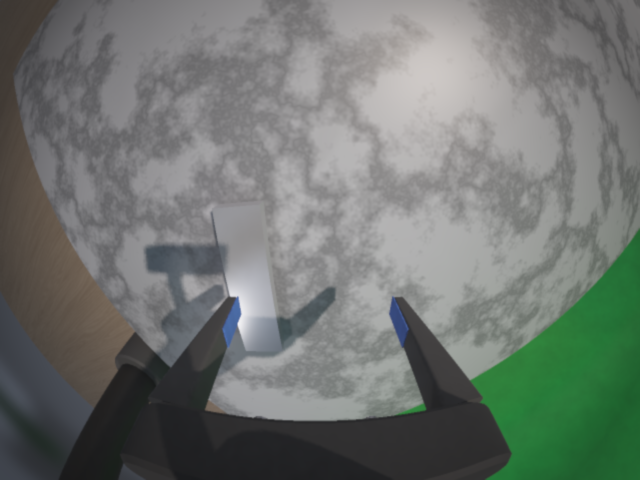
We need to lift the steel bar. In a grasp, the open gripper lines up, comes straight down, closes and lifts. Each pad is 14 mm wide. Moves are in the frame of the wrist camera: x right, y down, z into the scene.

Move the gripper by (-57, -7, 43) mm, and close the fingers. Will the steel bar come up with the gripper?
No
